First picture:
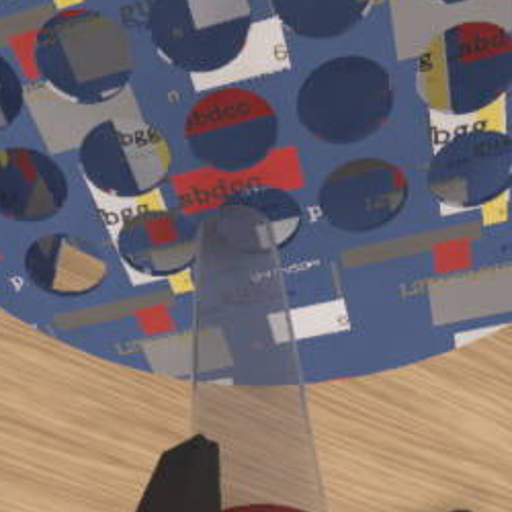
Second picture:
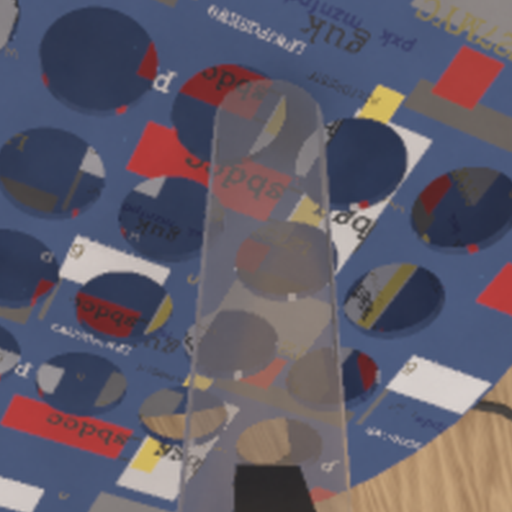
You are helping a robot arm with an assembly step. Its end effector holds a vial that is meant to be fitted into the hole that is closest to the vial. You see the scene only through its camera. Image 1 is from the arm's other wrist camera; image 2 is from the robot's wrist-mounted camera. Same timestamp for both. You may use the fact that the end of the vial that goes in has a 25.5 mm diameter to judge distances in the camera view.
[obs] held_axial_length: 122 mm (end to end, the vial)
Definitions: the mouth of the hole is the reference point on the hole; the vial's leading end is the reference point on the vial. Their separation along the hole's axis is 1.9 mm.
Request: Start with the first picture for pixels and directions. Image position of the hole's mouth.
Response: (258, 221)
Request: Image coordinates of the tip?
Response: (235, 238)
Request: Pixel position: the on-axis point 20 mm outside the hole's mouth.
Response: (263, 259)
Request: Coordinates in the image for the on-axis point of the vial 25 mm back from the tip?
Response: (238, 279)
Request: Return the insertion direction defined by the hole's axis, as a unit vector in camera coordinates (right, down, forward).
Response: [0.02, -0.54, 0.84]
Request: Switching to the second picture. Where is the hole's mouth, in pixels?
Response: (229, 116)
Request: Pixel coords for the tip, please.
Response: (268, 122)
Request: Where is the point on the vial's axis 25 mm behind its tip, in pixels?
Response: (267, 190)
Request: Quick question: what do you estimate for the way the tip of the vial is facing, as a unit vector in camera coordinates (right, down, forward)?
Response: [0.10, -0.64, 0.76]
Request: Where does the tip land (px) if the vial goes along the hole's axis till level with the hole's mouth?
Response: (267, 118)
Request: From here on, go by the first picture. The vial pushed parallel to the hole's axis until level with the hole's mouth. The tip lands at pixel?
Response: (234, 235)
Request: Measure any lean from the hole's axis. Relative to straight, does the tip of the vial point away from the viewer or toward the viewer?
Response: away
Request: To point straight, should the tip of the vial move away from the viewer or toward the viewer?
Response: toward
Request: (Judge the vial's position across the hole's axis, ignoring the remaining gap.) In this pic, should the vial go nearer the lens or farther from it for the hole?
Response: Nearer
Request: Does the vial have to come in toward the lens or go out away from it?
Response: in
